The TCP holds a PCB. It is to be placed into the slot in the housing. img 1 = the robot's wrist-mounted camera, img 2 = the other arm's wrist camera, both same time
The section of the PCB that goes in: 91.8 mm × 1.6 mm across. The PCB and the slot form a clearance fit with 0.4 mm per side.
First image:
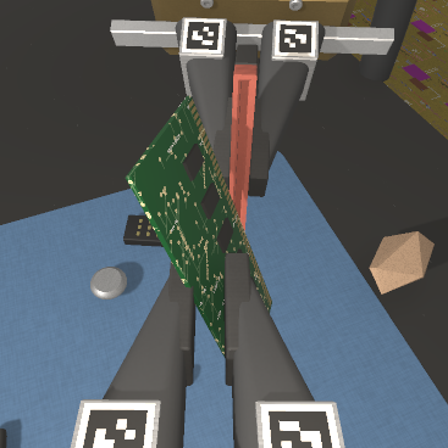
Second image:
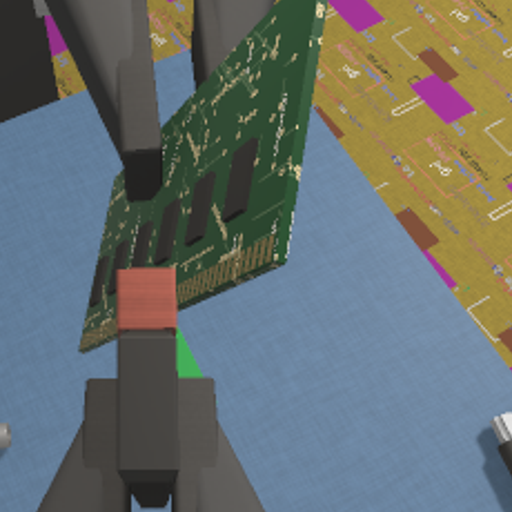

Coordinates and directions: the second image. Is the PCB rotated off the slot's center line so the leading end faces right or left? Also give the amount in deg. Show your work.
Leading end at [149, 322]
30 mm back along its center line: [179, 166]
If it were straight, that would be at [148, 165]
The difference has a component of 31.1 px right
At about 5.42 px/mm, that's 31.1 / 5.42 = 5.7 mm
Its back end leans asin(5.7 / 30) = 11° that way, so its leading end points left
Answer: 11° left
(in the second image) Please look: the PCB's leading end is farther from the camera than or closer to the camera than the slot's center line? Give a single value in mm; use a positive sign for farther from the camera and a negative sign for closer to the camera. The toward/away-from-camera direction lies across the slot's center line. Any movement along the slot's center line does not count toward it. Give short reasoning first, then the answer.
The second image: leading end at [149, 322], slot at [150, 360]
The first image: leading end at [236, 216], slot at [237, 203]
Let g be the gap along the axis, d the offset away from the second image's camera, and s the offset to the right in the second image
s ≈ 0.0 mm
In the second image it looks 6.7 mm out along the axis: 0.98 g - 0.22 d = 6.7
In the first image it looks 4.4 mm out along the axis: 0.64 g + 0.77 d + 0.02 s = 4.4
Solving: g = 6.8 mm, d = 0.0 mm
Answer: 0.0
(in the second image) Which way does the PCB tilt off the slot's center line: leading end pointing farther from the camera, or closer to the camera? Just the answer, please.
farther
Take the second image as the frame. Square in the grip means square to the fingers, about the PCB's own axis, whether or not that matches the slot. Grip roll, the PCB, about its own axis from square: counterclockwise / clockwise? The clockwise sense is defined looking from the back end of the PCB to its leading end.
counterclockwise
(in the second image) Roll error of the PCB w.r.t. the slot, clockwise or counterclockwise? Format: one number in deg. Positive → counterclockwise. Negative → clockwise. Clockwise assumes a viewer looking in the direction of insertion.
21
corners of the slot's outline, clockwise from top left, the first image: [240, 86], [248, 87], [236, 281], [230, 281]
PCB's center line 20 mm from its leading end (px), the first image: [222, 254]
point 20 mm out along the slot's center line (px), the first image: [235, 241]
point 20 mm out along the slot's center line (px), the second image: [149, 251]
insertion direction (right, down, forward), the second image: [0.01, 0.97, -0.23]
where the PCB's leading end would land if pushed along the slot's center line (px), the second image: [150, 360]
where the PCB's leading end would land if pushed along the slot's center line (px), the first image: [237, 203]
